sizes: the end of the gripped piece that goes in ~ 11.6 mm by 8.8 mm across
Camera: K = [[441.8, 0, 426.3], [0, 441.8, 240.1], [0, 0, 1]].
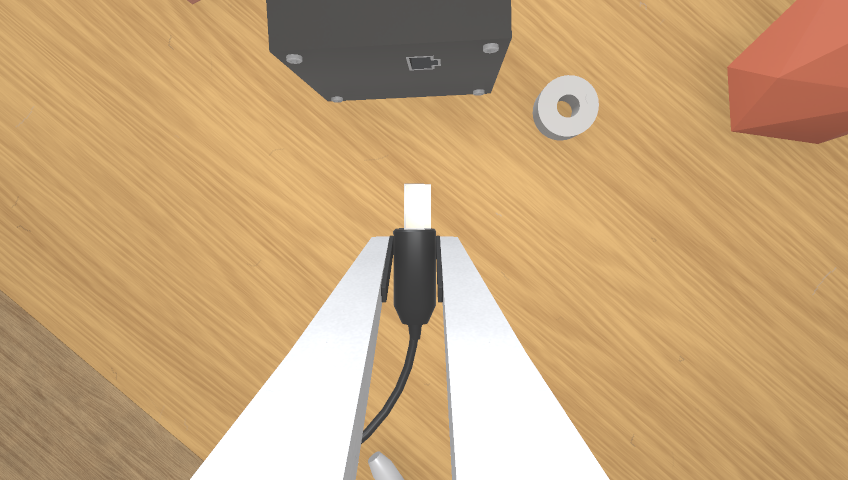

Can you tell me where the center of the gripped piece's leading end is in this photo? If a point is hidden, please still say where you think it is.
(414, 184)
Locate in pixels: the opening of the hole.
(420, 63)
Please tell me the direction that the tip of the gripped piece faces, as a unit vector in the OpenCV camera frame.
[0.00, -1.00, -0.08]
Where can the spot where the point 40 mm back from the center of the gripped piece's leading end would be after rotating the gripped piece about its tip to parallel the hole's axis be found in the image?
(419, 302)
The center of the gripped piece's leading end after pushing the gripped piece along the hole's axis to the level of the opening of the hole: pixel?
(409, 62)
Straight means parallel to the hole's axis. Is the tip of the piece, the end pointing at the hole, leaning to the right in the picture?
Yes
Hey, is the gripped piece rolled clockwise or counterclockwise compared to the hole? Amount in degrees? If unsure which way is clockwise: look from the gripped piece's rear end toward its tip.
clockwise, 3°
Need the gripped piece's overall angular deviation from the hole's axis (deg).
2°
